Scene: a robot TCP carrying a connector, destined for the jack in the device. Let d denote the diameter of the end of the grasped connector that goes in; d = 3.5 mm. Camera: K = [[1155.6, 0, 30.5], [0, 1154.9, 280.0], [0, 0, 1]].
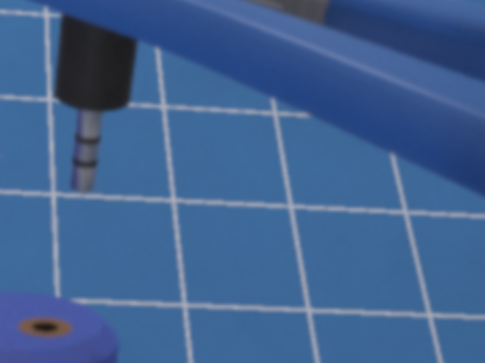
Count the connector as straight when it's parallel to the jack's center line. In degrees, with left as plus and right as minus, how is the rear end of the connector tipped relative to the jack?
-3°
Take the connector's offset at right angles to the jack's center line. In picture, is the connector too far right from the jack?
Yes
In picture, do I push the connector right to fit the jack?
No
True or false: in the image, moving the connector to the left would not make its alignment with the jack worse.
True
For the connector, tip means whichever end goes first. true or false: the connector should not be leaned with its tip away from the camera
true
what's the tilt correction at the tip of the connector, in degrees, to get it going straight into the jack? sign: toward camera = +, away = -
+13°
